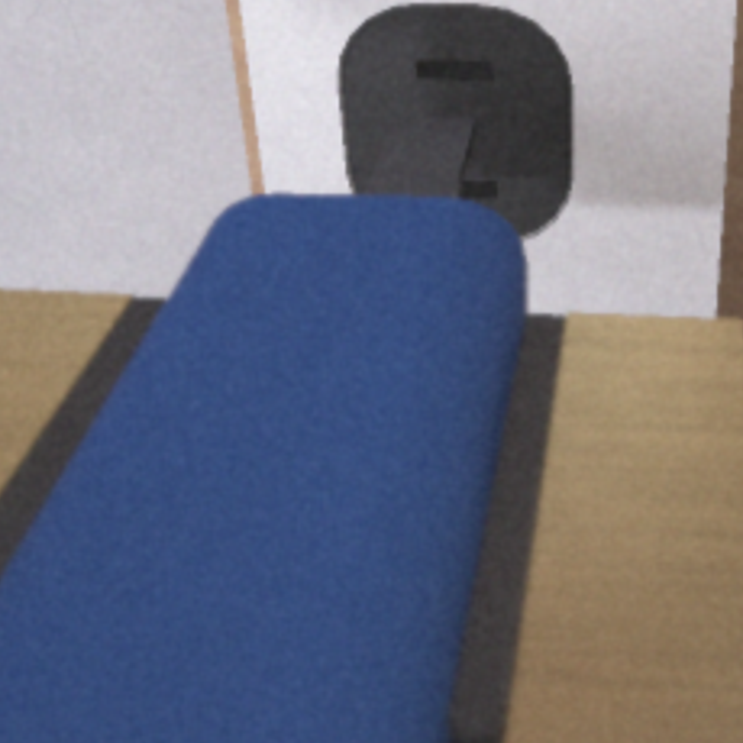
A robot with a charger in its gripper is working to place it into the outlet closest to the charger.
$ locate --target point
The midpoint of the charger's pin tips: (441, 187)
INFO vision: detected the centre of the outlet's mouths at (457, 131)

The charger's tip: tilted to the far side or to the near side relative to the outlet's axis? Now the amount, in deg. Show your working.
Tip at (441, 187)
30 mm back along its center line: (342, 507)
If it were straight, that would be at (344, 505)
The difference has a component of 2.3 px to the far side
At about 12.34 px/mm, that's 2.3 / 12.34 = 0.2 mm
Its back end leans asin(0.2 / 30) = 0° that way
Final answer: 0°
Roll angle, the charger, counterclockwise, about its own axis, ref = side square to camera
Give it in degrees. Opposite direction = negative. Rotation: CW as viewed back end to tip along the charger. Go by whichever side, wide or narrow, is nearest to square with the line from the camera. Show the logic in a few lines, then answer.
Across its tip, its midline runs from (402, 186) to (479, 188)
Square to the camera, that would run from (403, 177) to (477, 197)
So it's rolled about 17° counterclockwise
Final answer: +17
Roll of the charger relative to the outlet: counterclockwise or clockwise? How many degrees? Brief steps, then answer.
Across its tip, its midline runs from (402, 186) to (479, 188)
Matched to the outlet, that would run from (402, 186) to (479, 188)
So it's rolled about 0°
Final answer: 0°
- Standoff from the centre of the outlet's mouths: 8.4 mm
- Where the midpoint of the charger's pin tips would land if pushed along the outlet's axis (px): (458, 130)
